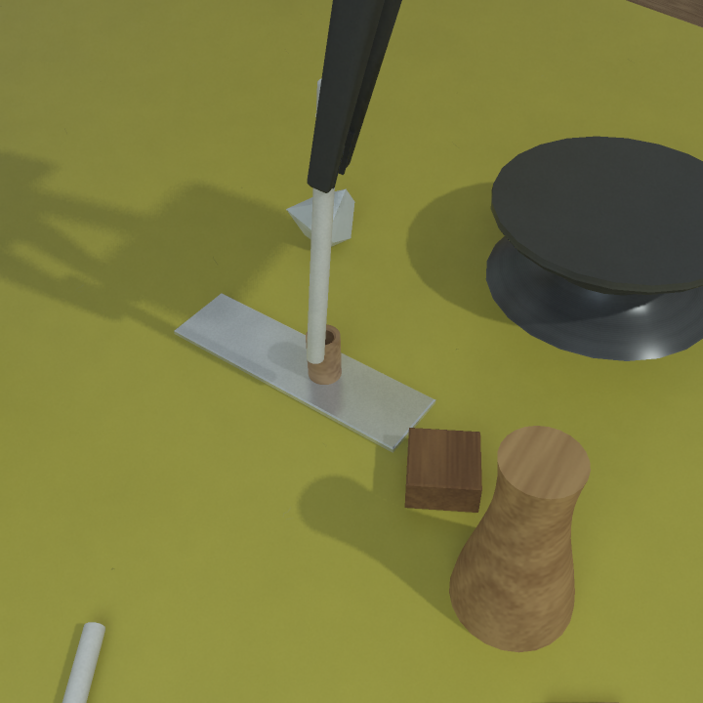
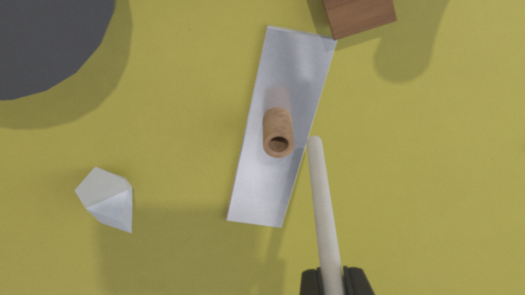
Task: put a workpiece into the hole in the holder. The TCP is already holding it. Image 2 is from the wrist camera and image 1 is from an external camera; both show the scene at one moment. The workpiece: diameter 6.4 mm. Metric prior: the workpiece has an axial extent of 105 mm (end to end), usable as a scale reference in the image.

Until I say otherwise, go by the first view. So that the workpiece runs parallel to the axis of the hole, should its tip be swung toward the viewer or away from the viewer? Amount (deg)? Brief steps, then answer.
If it were straight, the workpiece would be seen about 45° from end-on
It's seen about 44° from end-on
Its back end leans 45 - 44 = 1° toward the viewer, so its tip points away from the viewer
Answer: toward, 1°

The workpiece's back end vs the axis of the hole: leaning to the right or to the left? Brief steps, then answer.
Tip at (315, 357)
50 mm back along its center line: (320, 247)
If it were straight, that would be at (308, 245)
The difference has a component of 12.7 px to the right
At about 3.19 px/mm, that's 12.7 / 3.19 = 4.0 mm
Its back end leans asin(4.0 / 50) = 5° that way, so its tip points to the left
Answer: right

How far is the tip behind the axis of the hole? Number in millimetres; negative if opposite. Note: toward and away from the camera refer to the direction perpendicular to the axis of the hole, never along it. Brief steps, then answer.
The first view: tip at (315, 357), hole at (322, 336)
The second view: tip at (314, 142), hole at (278, 145)
Let g be the gap along the axis, d the offset away from the first view's camera, and s the offset to the right in the first view
s ≈ -3.2 mm
In the first view it looks -7.5 mm out along the axis: 0.73 g + 0.69 d + 0.01 s = -7.5
In the second view it looks 14.5 mm across the axis (right is positive): -0.9 d - 0.43 s = 14.5
Solving: g = 3.6 mm, d = -14.6 mm
Answer: -14.6
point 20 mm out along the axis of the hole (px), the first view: (320, 295)
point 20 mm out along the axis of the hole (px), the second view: (280, 176)
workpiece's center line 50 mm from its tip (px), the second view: (324, 220)
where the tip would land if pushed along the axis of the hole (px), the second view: (313, 137)
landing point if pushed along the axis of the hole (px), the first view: (315, 364)

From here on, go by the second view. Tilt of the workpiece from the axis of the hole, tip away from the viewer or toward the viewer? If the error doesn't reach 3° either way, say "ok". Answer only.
away

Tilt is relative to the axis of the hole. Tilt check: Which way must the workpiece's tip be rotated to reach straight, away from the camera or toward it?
The tip must be rotated 5° toward the camera.
